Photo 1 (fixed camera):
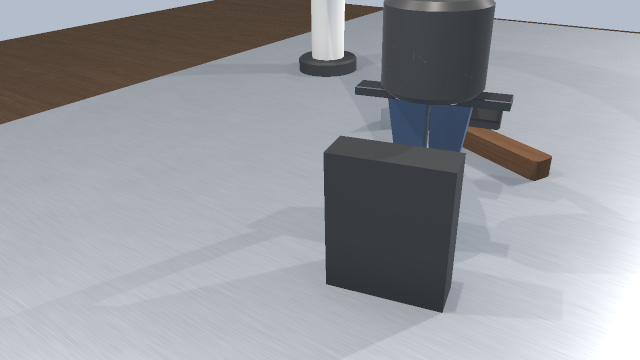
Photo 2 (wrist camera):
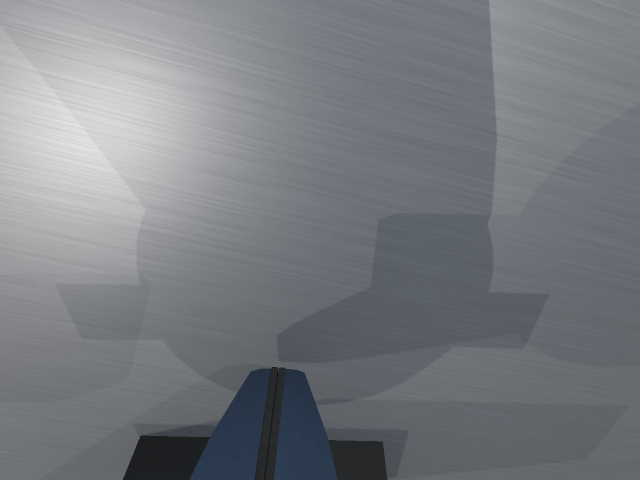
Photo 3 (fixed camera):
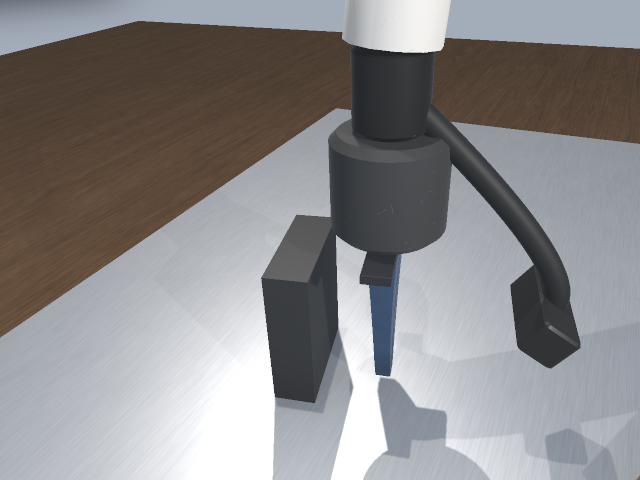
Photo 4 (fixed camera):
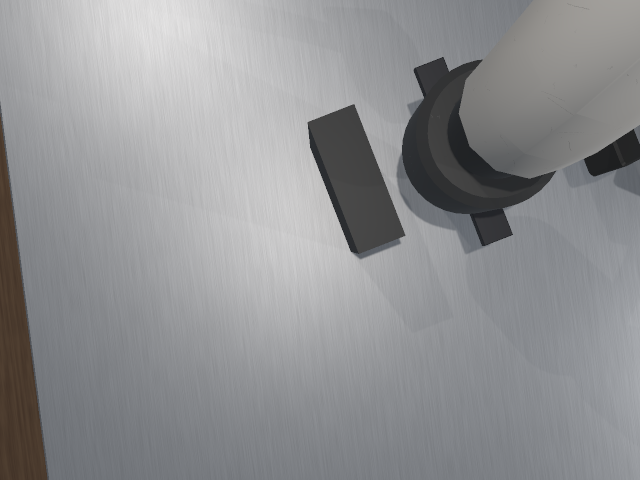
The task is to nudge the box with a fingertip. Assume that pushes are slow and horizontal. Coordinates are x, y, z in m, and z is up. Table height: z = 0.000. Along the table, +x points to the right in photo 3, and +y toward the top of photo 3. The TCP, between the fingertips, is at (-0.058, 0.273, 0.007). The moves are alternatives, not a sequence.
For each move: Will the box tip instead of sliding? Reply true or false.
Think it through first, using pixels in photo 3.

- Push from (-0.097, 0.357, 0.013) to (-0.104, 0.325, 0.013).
Center of mass: (305, 306)
Path: (326, 294) to (317, 318)
The push is 0.013 m up, and the edge of the base is 0.040 m past the center of mass.
Tipping takes table friction over about 3.1, and most tables have less.
Answer: false

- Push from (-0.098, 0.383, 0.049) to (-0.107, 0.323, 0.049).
Center of mass: (305, 306)
Path: (322, 239) to (311, 282)
The push is 0.049 m up, and the edge of the base is 0.041 m past the center of mass.
Tipping takes table friction over about 0.8, and most tables have less.
Answer: false
